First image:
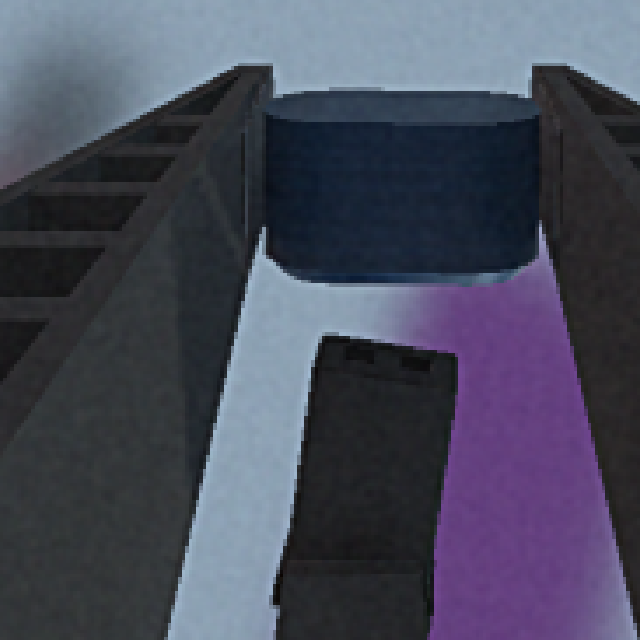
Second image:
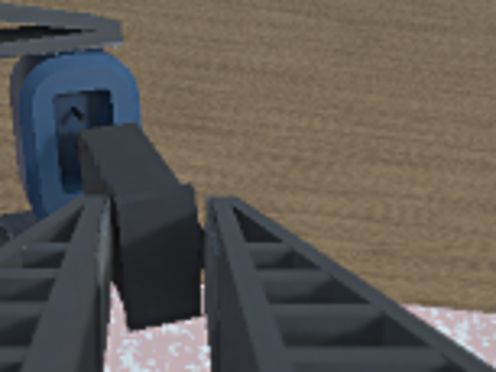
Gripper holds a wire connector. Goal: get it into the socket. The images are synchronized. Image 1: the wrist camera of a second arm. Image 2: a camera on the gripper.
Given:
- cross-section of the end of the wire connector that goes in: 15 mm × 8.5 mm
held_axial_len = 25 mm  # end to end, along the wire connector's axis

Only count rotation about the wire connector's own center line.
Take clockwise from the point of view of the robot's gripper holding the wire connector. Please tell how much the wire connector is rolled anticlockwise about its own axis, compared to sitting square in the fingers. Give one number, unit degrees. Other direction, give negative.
4
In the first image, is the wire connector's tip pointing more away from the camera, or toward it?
toward
